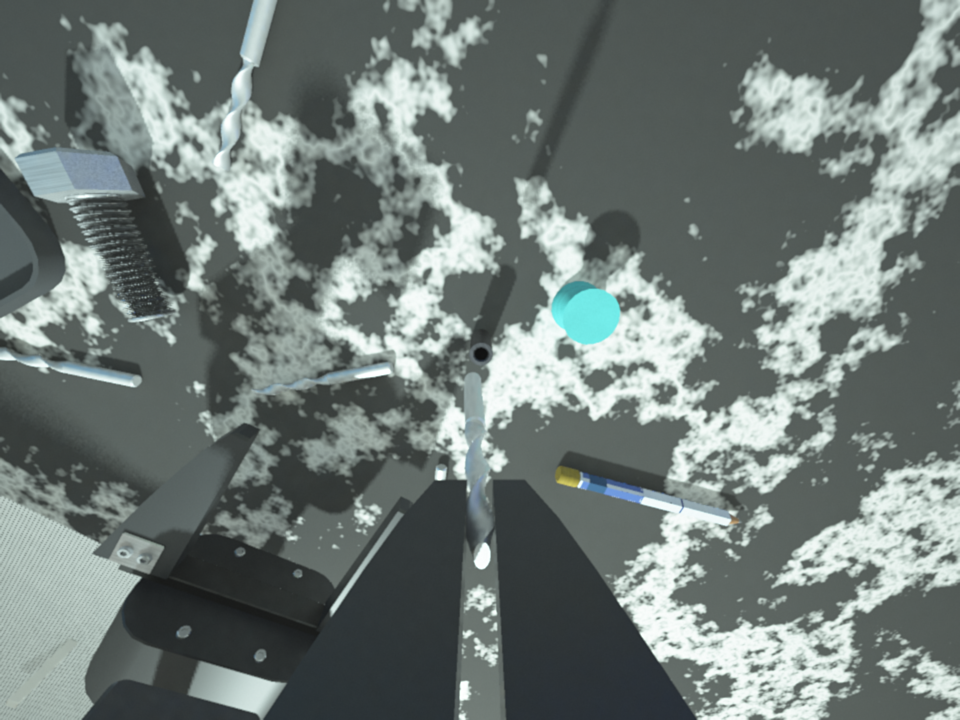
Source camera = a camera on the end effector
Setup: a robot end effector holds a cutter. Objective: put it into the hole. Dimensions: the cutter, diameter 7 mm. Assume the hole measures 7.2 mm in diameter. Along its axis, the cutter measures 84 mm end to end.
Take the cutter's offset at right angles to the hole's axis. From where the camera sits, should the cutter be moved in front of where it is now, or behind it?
in front
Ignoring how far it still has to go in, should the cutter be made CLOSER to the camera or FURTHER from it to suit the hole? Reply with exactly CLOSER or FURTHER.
CLOSER
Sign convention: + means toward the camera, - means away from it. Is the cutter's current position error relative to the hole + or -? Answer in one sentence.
The error is -.
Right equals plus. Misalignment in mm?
-3.7 mm
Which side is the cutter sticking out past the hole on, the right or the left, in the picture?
left
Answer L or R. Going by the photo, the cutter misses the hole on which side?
L
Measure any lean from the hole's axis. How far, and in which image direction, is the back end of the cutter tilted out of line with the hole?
2° to the right
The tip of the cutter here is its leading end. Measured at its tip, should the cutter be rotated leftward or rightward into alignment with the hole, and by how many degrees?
Rightward, 2°
